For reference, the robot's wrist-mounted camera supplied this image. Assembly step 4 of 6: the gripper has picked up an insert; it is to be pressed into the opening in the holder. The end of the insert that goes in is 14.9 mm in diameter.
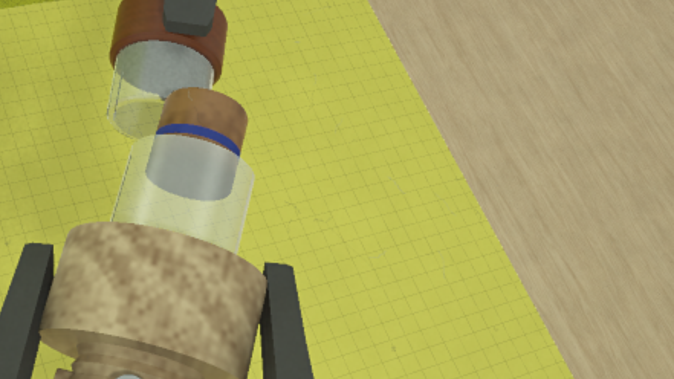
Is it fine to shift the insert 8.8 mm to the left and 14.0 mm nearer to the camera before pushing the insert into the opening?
Not yet. That move goes the wrong way. Swing the insert's rear end 6 degrees to the right, pivoting on its tip. Move the insert 8.8 mm to the left and 14.0 mm further from the camera. Then guide it straight in.
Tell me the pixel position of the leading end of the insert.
[207, 109]
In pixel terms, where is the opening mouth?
[156, 123]
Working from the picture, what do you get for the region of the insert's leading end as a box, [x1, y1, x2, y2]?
[167, 87, 246, 129]
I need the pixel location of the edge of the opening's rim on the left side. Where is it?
[113, 117]
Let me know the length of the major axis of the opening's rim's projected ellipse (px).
86 px
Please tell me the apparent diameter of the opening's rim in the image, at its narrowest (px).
40 px
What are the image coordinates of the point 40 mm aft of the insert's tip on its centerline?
[149, 329]
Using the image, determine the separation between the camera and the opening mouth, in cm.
15.8 cm
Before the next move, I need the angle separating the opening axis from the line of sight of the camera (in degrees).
62 degrees
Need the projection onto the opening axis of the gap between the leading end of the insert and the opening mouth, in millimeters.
3.2 mm
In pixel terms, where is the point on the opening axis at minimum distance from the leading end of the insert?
[153, 138]
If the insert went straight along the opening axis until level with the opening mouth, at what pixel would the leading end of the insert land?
[209, 93]
